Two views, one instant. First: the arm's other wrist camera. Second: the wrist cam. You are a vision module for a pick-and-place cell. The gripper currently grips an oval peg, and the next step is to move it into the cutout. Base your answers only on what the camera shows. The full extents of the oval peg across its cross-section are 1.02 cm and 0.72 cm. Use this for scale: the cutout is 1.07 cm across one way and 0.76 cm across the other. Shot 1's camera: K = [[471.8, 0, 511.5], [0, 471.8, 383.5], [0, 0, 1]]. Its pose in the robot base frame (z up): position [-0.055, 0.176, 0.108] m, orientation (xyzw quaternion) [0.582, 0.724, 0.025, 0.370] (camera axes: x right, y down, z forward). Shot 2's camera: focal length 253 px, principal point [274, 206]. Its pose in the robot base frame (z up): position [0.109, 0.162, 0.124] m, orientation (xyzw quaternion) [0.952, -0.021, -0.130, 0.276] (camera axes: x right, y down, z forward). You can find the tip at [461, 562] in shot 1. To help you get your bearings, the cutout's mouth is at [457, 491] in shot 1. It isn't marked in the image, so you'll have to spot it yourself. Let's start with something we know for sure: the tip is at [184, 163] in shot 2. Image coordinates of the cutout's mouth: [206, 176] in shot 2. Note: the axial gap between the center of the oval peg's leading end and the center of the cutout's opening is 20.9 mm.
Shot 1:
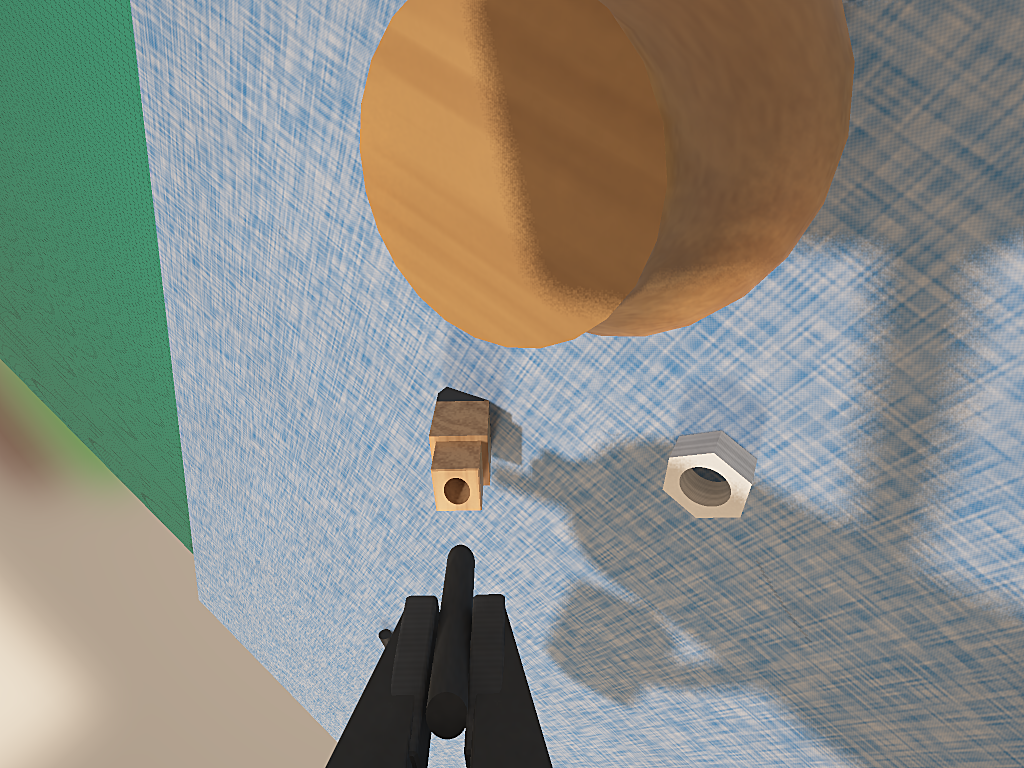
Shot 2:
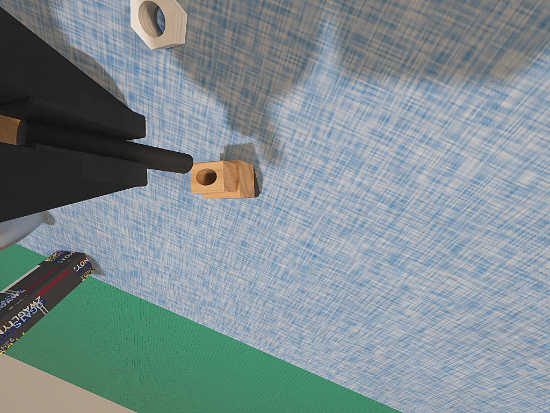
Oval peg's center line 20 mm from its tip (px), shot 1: [455, 618]
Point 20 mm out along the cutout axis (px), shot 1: [450, 548]
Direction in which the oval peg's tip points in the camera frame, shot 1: [-0.05, -0.25, 0.97]
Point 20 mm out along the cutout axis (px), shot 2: [176, 171]
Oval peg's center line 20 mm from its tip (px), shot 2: [126, 153]
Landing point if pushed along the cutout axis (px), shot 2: [214, 170]
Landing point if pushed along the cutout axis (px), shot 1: [466, 501]
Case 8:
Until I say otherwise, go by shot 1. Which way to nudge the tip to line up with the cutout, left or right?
Left
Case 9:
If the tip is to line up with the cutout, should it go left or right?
Left
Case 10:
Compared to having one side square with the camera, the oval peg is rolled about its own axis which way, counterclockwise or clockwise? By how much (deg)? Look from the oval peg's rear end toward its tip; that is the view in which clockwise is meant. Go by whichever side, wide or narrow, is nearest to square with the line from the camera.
7 degrees counterclockwise
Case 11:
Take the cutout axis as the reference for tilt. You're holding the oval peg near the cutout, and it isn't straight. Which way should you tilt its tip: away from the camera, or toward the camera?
toward
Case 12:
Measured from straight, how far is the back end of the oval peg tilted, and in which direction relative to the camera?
18°, toward the camera
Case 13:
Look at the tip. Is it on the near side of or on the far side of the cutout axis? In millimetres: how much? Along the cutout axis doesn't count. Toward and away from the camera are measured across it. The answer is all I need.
3.9 mm to the far side
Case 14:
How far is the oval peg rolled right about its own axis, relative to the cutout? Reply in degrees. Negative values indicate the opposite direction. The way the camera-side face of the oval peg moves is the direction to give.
0
